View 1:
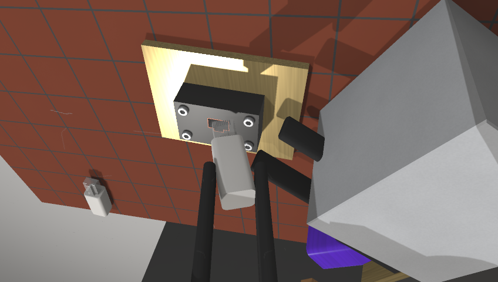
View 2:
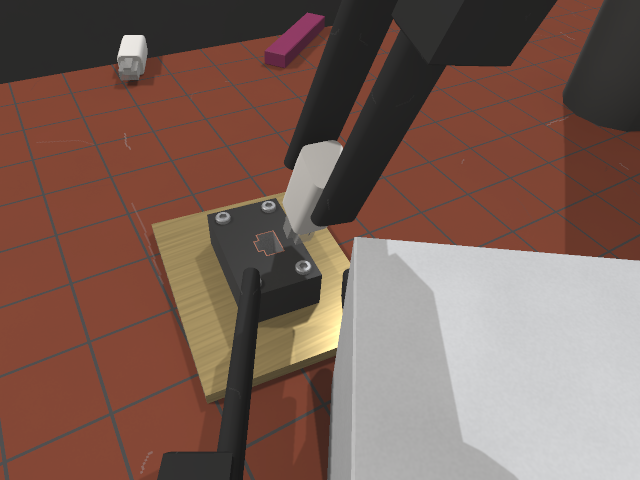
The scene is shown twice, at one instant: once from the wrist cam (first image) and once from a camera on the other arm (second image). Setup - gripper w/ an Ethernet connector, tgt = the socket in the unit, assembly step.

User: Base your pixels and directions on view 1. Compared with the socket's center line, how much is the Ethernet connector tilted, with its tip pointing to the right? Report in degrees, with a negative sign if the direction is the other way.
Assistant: -22

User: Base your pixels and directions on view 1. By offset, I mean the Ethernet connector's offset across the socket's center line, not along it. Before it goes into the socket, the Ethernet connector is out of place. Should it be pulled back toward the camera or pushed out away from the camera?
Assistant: Pushed out
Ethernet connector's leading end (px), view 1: (222, 124)
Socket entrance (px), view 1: (218, 124)
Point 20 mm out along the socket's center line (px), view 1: (208, 150)
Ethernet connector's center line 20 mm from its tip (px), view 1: (228, 151)
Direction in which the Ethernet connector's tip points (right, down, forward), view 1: [-0.20, -0.73, 0.66]
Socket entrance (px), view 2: (270, 243)
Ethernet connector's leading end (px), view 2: (297, 229)
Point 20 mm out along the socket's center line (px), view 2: (269, 205)
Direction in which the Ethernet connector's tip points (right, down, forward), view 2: [-0.23, 0.39, 0.89]
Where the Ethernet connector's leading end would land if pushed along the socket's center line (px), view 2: (297, 245)
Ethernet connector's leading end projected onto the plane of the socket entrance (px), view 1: (226, 113)
